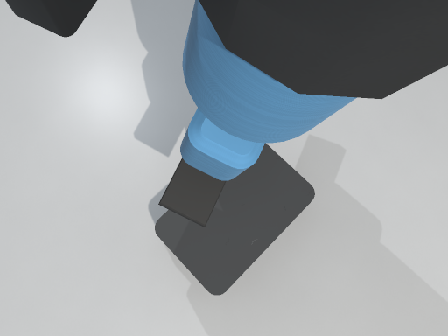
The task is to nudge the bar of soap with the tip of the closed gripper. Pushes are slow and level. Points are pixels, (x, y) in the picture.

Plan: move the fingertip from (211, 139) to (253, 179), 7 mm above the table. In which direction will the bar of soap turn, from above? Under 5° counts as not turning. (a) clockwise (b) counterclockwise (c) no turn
a
